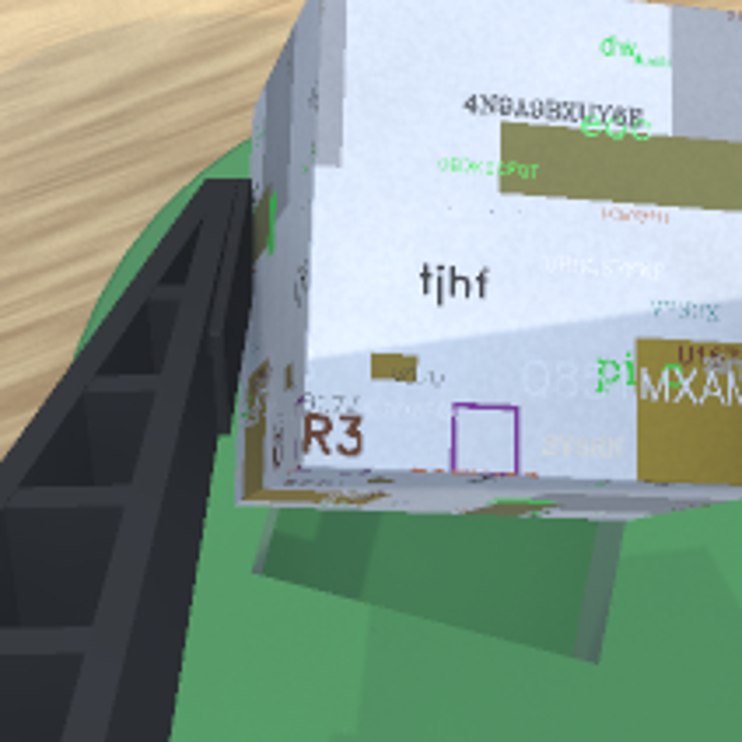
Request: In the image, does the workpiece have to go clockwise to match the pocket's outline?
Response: Yes.
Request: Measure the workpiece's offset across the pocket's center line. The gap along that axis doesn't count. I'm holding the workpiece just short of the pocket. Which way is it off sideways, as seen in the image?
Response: Left.
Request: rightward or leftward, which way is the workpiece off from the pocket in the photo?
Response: leftward
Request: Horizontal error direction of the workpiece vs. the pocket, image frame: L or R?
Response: L
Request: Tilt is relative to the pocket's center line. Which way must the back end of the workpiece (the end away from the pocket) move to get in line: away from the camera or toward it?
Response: Away from the camera
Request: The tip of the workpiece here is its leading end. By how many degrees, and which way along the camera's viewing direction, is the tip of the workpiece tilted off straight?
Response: 9° away from the camera
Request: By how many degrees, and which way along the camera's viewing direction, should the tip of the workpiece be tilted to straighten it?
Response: 9° toward the camera
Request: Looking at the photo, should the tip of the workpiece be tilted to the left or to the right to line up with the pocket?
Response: To the right.
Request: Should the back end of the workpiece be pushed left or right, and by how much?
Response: Left, 11°
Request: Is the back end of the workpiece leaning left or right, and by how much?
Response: Right, 11°
